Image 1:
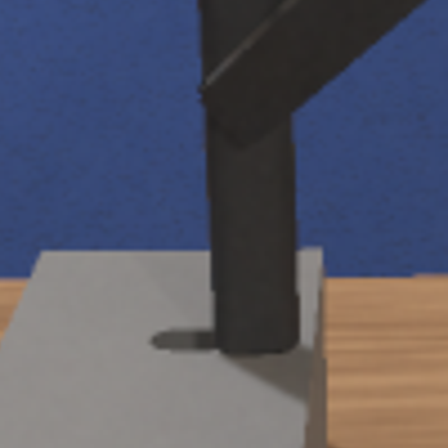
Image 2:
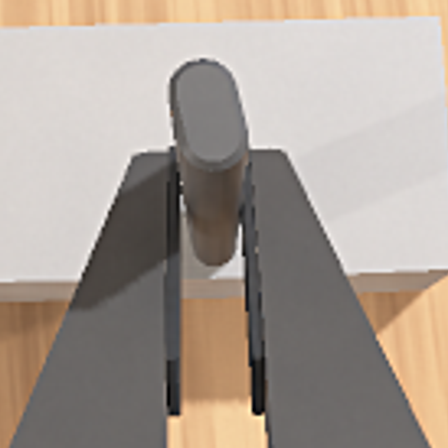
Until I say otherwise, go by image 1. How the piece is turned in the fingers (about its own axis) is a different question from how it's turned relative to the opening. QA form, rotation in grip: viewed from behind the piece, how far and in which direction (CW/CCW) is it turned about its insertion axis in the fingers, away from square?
12° CCW

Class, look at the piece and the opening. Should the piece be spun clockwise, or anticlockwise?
clockwise

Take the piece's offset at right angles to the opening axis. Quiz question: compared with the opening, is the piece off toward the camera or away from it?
Toward it

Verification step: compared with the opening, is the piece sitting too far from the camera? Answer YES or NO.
NO

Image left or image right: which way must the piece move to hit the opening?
Image left

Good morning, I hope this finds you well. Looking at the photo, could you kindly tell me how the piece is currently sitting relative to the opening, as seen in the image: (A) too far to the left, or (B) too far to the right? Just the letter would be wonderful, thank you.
B
